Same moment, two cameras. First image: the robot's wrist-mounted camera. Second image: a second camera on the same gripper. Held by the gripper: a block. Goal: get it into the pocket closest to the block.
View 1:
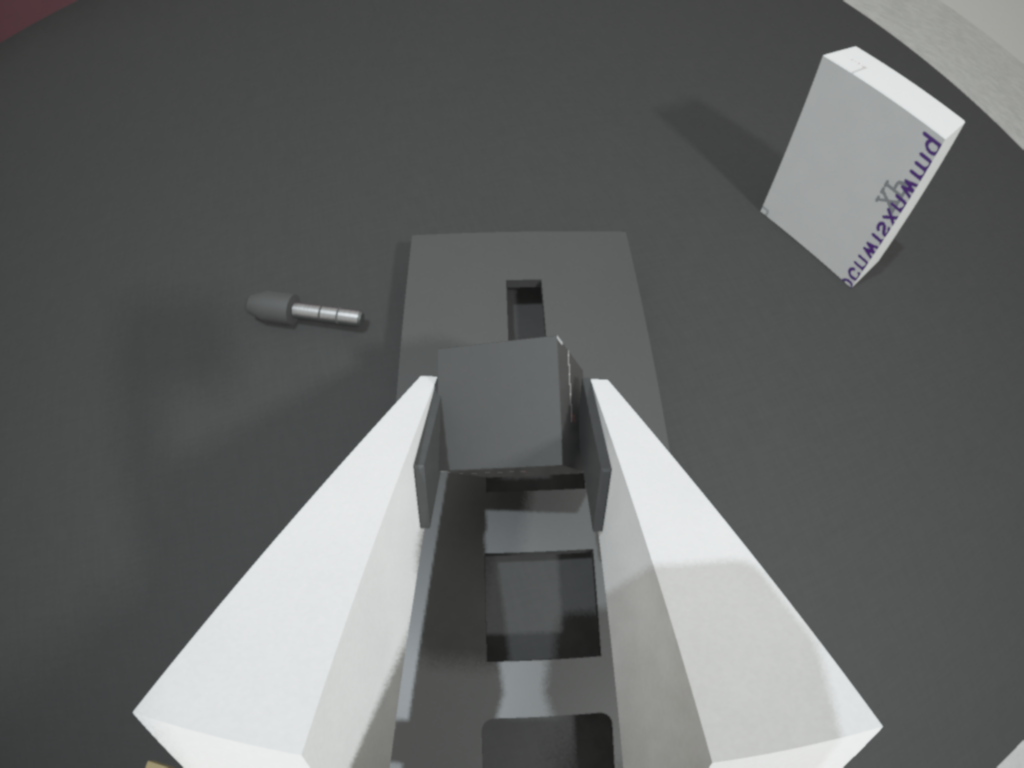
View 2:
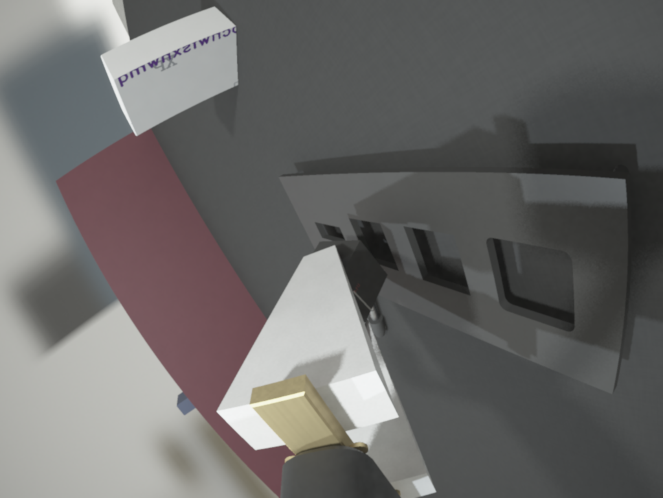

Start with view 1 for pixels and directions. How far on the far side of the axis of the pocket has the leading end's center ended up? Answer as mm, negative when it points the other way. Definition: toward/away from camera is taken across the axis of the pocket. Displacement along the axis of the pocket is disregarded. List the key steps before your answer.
View 1: leading end at (535, 424), pocket at (533, 445)
View 2: leading end at (353, 257), pocket at (373, 243)
Let g be the gap along the axis, d the offset away from view 1's camera, and s the offset to the right in view 1
s ≈ 0.0 mm
In view 1 it looks 5.8 mm out along the axis: 0.41 g + 0.91 d = 5.8
In view 2 it looks 12.7 mm out along the axis: 0.9 g + 0.35 d - 0.25 s = 12.7
Solving: g = 14.1 mm, d = 0.0 mm
Answer: 0.0
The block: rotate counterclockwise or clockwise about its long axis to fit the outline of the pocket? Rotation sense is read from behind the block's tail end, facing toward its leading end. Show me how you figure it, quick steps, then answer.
Across its leading end, its midline runs from (533, 375) to (537, 475)
Matched to the pocket, that would run from (531, 375) to (539, 475)
So it's rolled about 3° clockwise
Answer: counterclockwise
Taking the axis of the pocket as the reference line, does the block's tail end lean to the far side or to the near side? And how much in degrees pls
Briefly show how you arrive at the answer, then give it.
Leading end at (535, 424)
30 mm back along its center line: (503, 407)
If it were straight, that would be at (541, 368)
The difference has a component of 37.2 px to the near side
At about 3.77 px/mm, that's 37.2 / 3.77 = 9.9 mm
Its tail end leans asin(9.9 / 30) = 19° that way, so its leading end points to the far side
Answer: near side, 19°
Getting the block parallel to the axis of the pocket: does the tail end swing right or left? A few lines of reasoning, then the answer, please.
Leading end at (535, 424)
30 mm back along its center line: (503, 407)
If it were straight, that would be at (541, 368)
The difference has a component of 33.3 px left
At about 4.34 px/mm, that's 33.3 / 4.34 = 7.7 mm
Its tail end leans asin(7.7 / 30) = 15° that way, so its leading end points right
Answer: right
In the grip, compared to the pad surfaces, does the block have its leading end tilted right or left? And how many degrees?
right, 17°
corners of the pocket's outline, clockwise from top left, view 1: (484, 403), (577, 401), (585, 488), (485, 492)
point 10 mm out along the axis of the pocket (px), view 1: (534, 431)
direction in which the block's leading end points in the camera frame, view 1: [0.28, 0.20, 0.94]
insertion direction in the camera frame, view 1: [-0.01, 0.50, 0.86]
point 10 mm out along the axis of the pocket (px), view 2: (359, 253)
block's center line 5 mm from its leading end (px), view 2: (349, 265)
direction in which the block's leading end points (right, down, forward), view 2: [0.44, -0.78, 0.44]
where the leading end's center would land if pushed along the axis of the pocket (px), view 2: (373, 243)
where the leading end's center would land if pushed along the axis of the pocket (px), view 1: (533, 444)
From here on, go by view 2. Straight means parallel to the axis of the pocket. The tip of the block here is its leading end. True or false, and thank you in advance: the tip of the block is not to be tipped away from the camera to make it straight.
True
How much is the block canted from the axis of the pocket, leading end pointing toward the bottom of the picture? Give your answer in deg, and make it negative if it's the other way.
-24
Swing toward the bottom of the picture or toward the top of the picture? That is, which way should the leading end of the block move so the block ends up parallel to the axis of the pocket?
down
